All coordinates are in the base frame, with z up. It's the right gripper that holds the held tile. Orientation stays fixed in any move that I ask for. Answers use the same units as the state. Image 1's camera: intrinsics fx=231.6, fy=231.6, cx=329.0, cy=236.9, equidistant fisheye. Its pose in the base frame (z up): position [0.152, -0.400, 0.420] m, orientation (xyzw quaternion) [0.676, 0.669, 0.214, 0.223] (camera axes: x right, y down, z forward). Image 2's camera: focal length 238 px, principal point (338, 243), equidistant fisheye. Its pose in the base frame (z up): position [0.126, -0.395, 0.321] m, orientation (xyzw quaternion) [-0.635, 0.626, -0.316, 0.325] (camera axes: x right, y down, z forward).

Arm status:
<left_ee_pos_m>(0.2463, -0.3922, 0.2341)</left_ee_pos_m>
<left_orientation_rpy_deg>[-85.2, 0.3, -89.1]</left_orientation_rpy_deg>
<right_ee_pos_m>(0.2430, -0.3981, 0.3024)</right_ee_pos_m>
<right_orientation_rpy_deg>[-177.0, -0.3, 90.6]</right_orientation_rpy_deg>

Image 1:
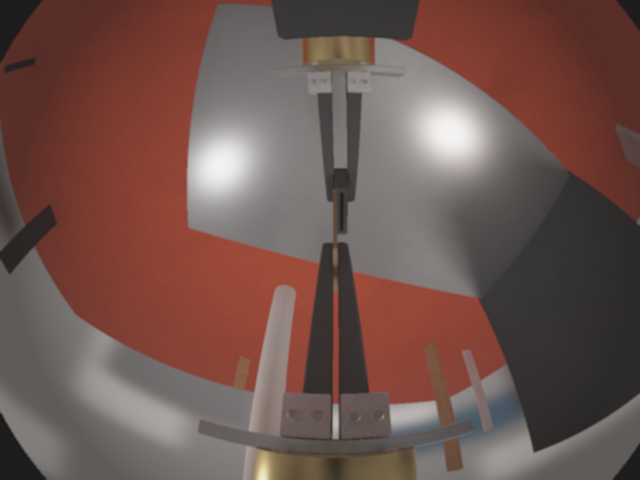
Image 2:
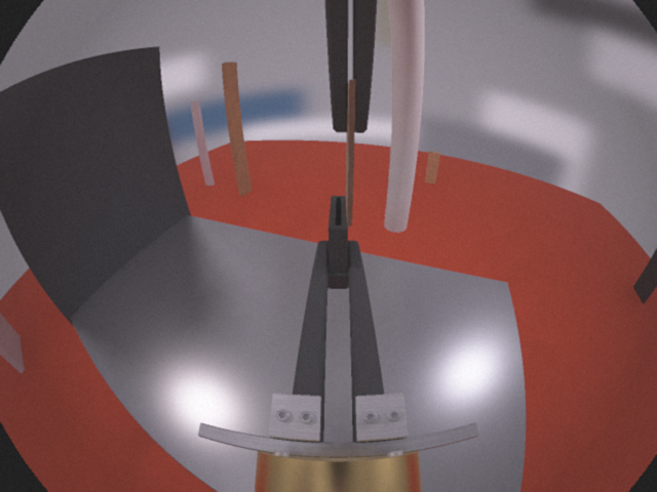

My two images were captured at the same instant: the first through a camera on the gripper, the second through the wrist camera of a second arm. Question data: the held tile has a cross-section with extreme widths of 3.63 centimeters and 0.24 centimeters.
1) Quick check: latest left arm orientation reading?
[-85.2, 0.3, -89.1]
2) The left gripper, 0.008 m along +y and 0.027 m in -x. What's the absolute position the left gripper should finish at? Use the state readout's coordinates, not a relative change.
(0.2193, -0.3842, 0.2341)
